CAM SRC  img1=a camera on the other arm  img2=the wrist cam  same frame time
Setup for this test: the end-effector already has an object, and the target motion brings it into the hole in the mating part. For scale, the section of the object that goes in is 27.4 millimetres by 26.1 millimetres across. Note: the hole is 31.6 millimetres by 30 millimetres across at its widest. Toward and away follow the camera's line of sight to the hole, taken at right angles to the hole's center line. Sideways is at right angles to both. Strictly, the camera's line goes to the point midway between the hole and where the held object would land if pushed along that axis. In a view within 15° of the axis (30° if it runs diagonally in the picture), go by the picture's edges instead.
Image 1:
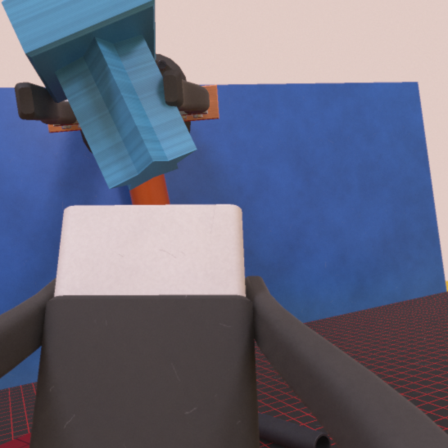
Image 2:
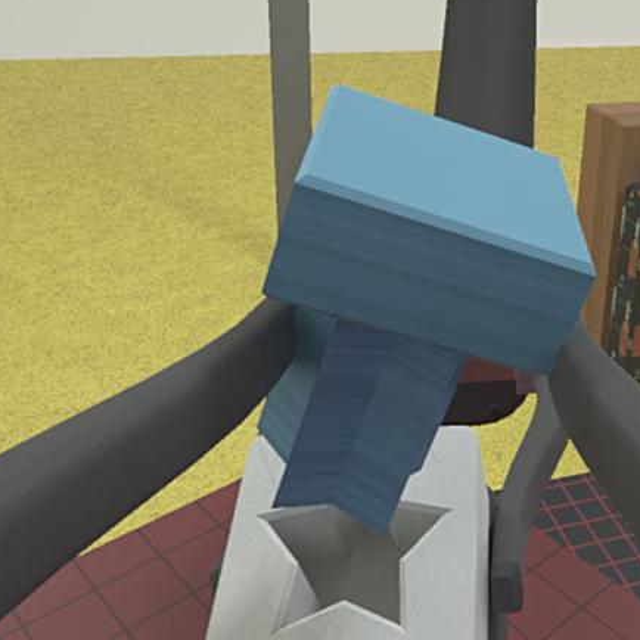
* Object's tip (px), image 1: (153, 172)
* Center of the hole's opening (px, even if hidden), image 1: (158, 240)
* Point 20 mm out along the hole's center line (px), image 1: (160, 178)
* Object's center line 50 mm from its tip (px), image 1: (82, 21)
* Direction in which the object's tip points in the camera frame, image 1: [0.43, 0.90, -0.04]
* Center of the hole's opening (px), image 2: (349, 543)
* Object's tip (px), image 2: (337, 468)
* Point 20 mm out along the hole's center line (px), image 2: (324, 485)
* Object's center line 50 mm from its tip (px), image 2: (441, 190)
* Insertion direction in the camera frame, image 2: [0.09, 0.71, 0.69]
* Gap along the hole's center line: 0.021 m
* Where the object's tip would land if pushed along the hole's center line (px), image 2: (361, 530)
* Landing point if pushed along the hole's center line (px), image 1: (151, 237)

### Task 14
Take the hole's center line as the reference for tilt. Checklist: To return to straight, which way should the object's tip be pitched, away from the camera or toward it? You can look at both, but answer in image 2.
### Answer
The tip should be pitched 6.7° away from the camera.

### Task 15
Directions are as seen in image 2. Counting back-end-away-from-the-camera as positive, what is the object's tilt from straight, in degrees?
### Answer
6.7 degrees

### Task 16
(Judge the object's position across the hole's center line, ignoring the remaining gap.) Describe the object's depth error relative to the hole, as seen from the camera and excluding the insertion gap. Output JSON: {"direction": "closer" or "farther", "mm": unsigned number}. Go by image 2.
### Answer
{"direction": "farther", "mm": 1}

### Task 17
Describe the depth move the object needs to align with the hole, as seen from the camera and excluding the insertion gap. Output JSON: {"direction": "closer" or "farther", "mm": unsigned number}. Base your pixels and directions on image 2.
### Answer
{"direction": "closer", "mm": 1}

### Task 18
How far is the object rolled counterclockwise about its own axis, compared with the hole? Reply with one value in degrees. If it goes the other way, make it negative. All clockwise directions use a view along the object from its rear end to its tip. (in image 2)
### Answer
0.5

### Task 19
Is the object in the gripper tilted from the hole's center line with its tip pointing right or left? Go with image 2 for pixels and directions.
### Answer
Left

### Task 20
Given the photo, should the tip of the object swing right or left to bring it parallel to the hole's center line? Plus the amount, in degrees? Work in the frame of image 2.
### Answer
Right, 31.6°

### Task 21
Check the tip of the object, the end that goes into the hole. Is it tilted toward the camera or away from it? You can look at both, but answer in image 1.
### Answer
Away from it

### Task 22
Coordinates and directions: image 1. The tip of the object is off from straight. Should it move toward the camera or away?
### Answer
toward
